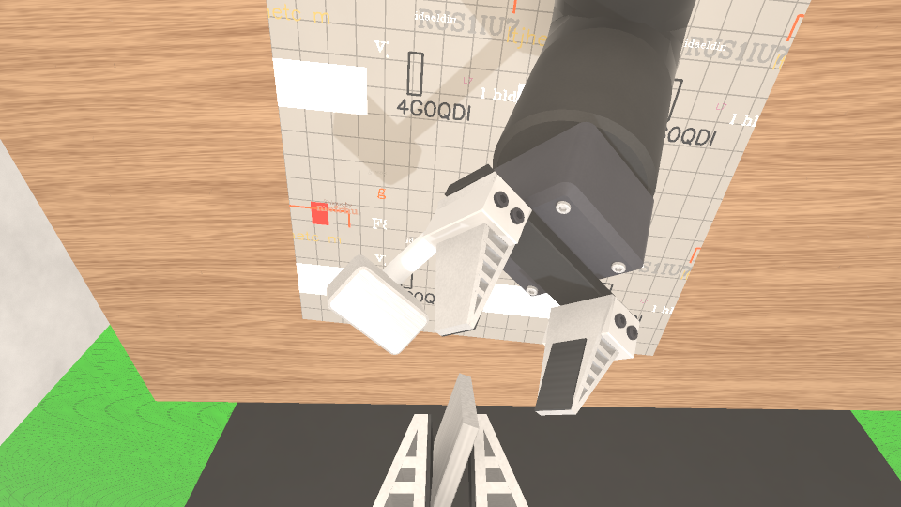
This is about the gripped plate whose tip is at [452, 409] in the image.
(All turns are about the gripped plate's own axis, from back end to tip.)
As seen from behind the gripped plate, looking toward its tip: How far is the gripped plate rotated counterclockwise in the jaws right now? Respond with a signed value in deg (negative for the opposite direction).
-20
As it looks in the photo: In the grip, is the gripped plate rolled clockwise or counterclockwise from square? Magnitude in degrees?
clockwise, 20°
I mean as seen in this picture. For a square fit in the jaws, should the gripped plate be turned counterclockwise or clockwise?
counterclockwise
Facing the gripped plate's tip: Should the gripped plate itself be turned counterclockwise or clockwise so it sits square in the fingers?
clockwise
